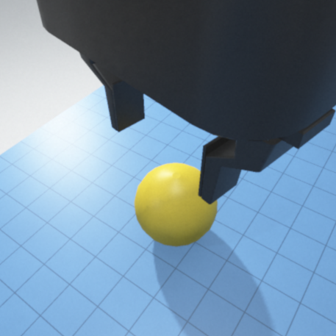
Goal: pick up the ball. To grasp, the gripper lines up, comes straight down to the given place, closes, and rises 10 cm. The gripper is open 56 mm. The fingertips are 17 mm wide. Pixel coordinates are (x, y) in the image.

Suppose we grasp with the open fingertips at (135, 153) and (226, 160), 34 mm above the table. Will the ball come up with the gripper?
No
